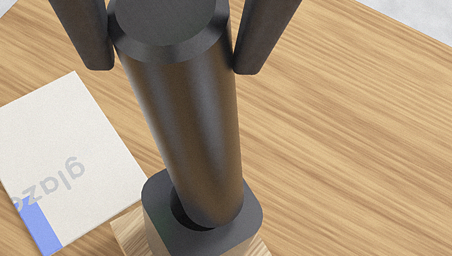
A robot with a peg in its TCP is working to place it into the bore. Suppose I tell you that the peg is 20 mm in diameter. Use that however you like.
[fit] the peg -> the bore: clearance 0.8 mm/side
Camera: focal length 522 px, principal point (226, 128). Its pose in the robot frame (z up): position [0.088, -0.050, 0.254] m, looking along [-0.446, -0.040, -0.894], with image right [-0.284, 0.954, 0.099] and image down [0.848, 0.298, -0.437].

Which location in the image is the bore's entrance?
(201, 200)

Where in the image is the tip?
(213, 199)

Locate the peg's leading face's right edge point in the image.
(237, 203)

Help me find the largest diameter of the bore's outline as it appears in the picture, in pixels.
63 px

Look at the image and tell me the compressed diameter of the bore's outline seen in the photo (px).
60 px

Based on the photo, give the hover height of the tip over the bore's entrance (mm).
9 mm

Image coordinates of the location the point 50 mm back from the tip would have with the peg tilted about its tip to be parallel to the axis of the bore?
(229, 133)

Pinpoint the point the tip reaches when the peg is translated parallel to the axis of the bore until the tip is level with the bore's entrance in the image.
(211, 207)

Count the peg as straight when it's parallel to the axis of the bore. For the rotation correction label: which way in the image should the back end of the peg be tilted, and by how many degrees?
Right, 8.7°

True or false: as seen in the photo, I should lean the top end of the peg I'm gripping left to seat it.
False

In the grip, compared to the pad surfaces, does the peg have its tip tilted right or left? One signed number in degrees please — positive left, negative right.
-8.9

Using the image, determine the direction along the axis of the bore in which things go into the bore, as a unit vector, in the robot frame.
[0.00, 0.00, -1.00]

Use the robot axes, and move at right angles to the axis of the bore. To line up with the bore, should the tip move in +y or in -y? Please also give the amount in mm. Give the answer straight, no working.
-y, 4 mm

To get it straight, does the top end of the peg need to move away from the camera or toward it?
Away

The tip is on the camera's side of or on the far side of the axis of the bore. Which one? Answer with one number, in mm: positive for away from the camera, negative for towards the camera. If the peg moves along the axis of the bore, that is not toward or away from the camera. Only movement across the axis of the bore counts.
-2

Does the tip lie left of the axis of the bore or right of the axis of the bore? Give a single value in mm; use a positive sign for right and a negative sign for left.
4

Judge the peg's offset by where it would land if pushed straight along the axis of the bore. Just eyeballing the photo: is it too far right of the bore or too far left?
It's too far right.

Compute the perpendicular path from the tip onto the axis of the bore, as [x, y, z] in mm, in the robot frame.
[-1.3, -4.1, 0.0]

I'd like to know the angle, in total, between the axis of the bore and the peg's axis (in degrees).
8.9°
